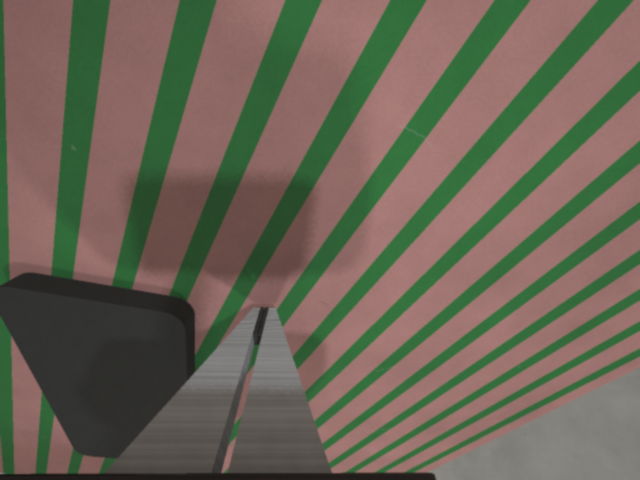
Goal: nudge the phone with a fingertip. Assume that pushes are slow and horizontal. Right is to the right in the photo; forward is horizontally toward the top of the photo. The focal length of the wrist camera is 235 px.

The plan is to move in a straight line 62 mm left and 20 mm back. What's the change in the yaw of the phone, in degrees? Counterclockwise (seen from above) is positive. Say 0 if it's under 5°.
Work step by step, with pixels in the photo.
The push goes from (265, 311) to (147, 341).
In the photo, it goes mostly left.
The center of mass is at (124, 393).
The push's line passes above the center of mass.
Pushing left, above the center of mass, turns it counterclockwise.
Answer: 14
